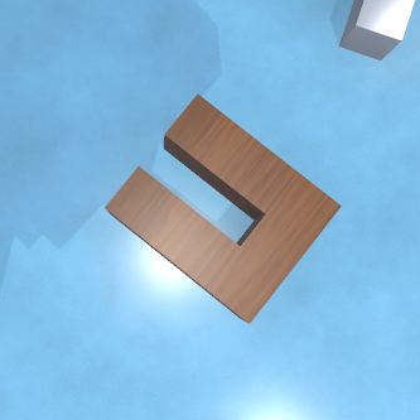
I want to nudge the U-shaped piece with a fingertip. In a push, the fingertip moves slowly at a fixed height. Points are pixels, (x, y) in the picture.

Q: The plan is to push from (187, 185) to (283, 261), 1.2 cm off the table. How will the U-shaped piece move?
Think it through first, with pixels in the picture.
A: In the picture, it goes mostly right.
The center of mass is at (224, 214).
The push's line passes through the center of mass.
Pushing right, through the center of mass, slides it with almost no turn.
Answer: It slides along with almost no turn.
